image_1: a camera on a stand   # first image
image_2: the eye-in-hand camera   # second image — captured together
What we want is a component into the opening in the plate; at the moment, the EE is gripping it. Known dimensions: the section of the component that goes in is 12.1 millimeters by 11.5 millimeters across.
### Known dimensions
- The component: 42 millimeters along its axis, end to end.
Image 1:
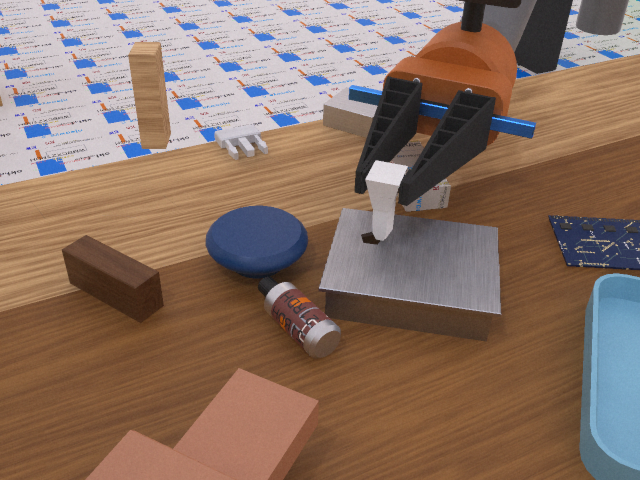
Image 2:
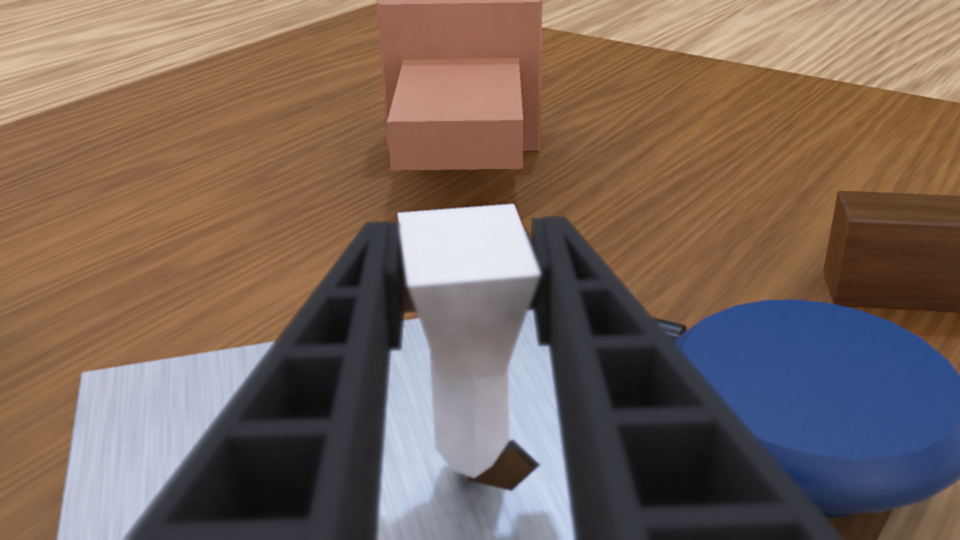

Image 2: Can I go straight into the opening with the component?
Not yet. Turn the component 7° anticlockwise, as seen from its upper end. Move the component 0.0049 m to the right and 0.0013 m further from the camera. Then slide it straight in.
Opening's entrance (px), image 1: [371, 238]
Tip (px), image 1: [380, 237]
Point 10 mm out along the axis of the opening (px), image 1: [372, 223]
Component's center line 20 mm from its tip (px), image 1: [383, 207]
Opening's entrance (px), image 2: [500, 464]
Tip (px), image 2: [471, 463]
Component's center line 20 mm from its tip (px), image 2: [468, 366]
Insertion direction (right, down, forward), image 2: [0.02, 0.87, 0.50]
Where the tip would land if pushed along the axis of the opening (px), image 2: [471, 470]
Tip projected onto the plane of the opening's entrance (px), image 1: [380, 239]
